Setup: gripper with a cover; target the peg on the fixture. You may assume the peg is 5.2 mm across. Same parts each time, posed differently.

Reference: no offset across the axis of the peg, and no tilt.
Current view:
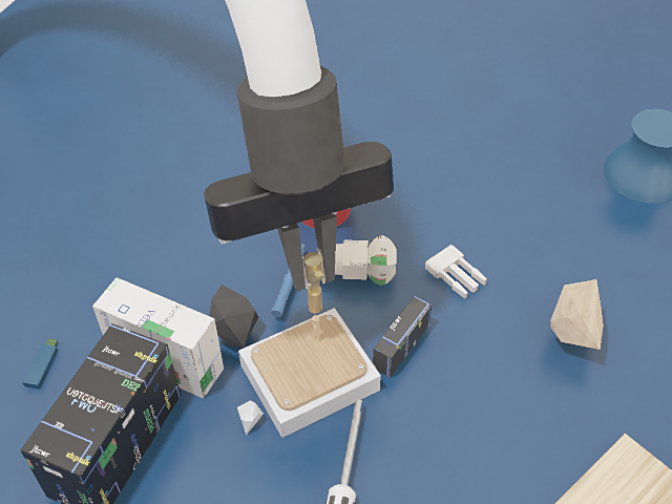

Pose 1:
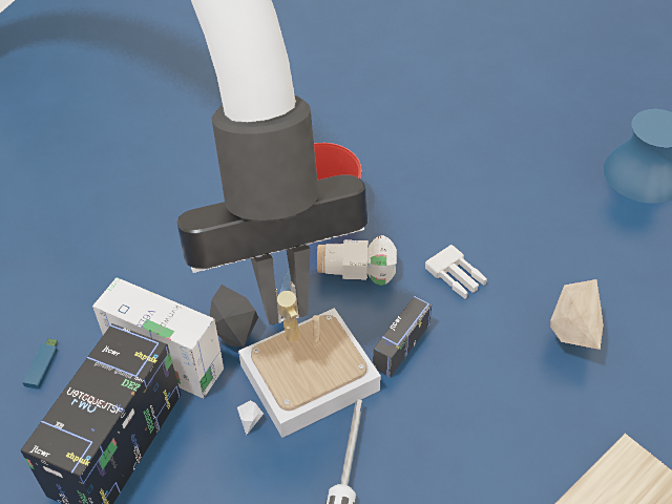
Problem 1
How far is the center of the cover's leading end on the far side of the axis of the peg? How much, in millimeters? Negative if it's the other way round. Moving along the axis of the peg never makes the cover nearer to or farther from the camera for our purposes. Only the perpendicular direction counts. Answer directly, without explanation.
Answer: -16.1
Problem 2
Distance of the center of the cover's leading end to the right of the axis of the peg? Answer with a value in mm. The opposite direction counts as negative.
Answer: -17.7
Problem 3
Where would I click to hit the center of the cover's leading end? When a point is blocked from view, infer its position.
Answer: (292, 336)
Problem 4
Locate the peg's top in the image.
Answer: (315, 318)

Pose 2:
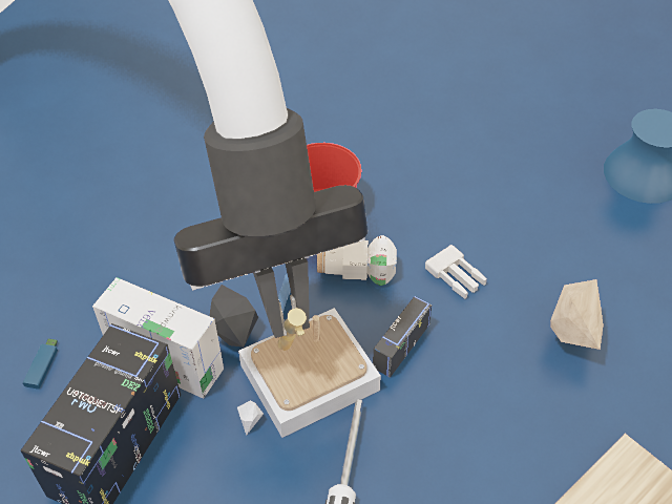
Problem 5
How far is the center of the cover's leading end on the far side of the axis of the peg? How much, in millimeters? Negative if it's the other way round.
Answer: -22.5
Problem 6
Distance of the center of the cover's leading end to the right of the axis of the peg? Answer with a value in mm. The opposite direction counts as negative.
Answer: -24.3
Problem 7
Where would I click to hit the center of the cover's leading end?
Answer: (284, 344)
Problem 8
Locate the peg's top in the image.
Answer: (315, 318)

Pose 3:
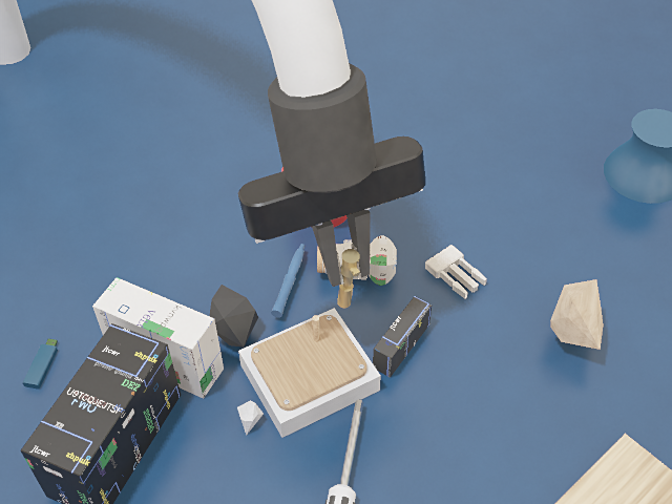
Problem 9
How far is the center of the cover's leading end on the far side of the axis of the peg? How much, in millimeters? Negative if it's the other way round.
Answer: 6.0
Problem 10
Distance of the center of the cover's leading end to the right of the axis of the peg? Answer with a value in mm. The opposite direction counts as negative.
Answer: 21.1
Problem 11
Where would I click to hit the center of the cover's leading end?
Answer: (344, 302)
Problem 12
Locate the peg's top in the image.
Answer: (315, 318)

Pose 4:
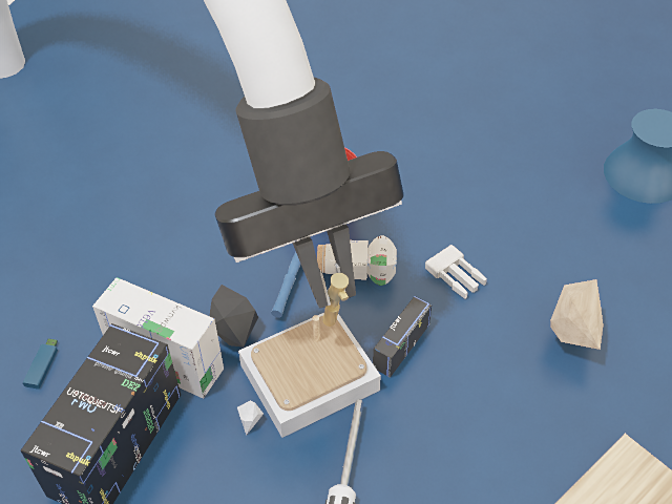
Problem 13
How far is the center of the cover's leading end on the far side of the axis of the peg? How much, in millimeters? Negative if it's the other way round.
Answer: -6.1
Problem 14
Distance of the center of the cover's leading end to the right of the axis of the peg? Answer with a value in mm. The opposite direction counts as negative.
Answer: 9.8
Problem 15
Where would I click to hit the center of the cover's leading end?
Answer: (329, 320)
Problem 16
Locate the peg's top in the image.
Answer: (315, 318)

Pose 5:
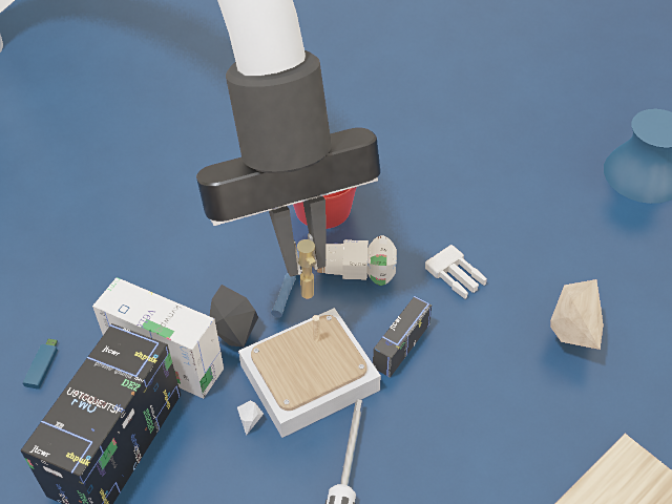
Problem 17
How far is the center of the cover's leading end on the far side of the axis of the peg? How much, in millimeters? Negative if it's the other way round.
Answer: 19.3
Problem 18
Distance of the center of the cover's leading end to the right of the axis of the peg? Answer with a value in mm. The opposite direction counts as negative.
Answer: -5.2
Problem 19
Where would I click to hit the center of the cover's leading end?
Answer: (307, 293)
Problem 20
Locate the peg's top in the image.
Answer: (315, 318)
